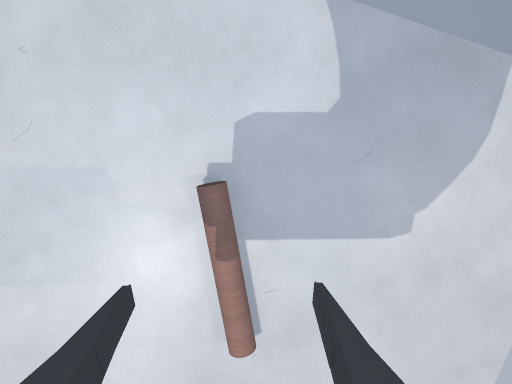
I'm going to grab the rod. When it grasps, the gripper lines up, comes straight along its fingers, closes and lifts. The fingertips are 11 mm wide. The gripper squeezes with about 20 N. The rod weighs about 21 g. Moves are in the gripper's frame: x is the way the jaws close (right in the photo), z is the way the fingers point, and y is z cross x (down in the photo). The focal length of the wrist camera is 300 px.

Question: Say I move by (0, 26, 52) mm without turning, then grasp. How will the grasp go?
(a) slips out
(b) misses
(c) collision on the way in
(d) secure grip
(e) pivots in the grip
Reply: d

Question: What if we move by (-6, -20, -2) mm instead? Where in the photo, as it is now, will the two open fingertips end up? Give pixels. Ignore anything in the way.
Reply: (104, 257) and (301, 254)

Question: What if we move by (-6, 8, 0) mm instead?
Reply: (121, 310) and (296, 307)

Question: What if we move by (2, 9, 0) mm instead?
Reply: (143, 312) and (317, 309)

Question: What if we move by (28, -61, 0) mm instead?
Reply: (193, 140) and (416, 139)

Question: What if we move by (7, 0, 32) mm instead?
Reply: (171, 247) and (315, 246)

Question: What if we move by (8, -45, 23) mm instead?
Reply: (154, 168) and (329, 167)

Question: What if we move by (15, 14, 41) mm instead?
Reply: (191, 259) and (322, 257)

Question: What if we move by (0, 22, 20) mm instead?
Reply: (155, 301) and (301, 299)
